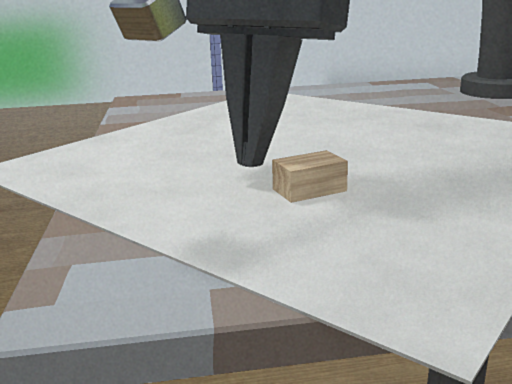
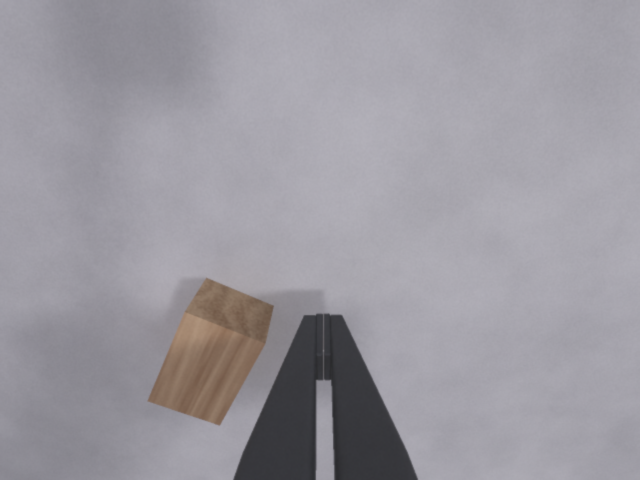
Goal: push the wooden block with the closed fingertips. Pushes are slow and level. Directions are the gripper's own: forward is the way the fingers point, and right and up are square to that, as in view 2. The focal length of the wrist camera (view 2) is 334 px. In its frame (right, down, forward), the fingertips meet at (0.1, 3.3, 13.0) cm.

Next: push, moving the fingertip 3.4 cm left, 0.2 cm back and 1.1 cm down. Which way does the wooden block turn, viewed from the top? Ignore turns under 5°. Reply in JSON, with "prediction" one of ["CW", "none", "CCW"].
{"prediction": "CCW"}
